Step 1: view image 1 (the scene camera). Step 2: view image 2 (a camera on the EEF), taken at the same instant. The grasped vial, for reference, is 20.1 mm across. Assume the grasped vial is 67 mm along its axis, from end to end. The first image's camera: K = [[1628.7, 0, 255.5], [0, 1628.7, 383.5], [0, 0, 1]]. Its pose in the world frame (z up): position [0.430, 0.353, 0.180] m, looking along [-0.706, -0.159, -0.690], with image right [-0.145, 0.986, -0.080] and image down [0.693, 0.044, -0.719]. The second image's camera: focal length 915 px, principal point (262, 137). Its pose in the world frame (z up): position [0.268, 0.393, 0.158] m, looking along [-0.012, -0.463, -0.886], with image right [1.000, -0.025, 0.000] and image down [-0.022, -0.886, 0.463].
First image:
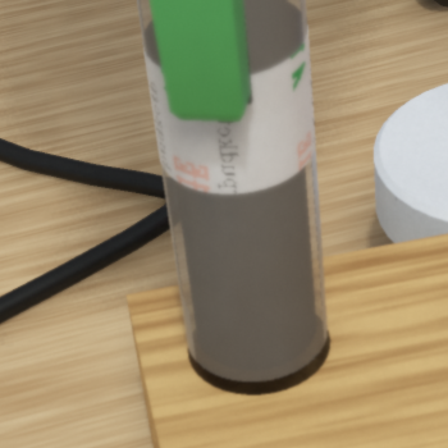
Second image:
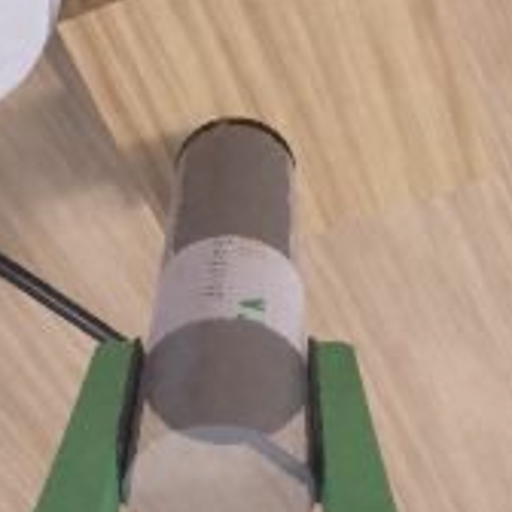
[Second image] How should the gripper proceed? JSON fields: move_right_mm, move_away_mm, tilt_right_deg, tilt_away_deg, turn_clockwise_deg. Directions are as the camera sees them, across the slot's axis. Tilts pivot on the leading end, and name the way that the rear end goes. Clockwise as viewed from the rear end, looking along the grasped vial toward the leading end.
{"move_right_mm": -0.1, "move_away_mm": -0.1, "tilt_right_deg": 0, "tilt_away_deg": 0, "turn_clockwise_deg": 0}
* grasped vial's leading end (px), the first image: (257, 337)
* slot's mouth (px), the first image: (258, 345)
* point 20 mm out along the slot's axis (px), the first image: (247, 236)
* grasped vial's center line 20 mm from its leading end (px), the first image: (245, 228)
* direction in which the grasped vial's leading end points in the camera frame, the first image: [0.08, 0.72, 0.69]
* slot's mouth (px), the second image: (235, 170)
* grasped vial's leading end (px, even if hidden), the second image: (236, 175)
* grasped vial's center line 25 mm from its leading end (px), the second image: (231, 262)
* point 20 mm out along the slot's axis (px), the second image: (232, 236)
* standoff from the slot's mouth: 1.5 mm
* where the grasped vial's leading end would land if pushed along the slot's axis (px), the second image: (236, 171)
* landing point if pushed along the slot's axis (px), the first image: (258, 345)
